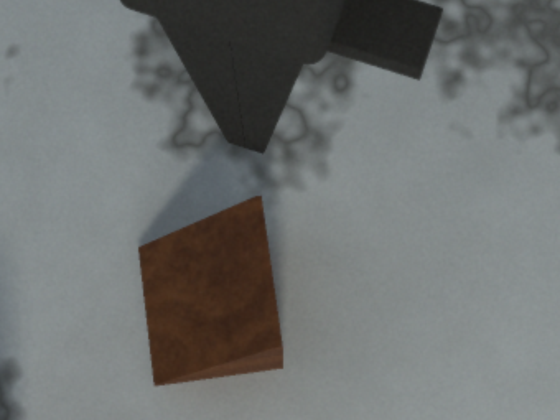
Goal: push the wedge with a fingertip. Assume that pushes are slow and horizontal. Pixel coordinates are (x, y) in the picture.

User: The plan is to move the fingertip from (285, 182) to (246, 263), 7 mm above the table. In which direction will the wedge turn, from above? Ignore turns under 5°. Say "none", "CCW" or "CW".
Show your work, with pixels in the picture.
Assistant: In the picture, it goes mostly down.
The center of mass is at (226, 296). Projected to the push's height, it's at (227, 301).
The push's line passes through the center of mass.
Pushing down, through the center of mass, slides it with almost no turn.
Answer: none
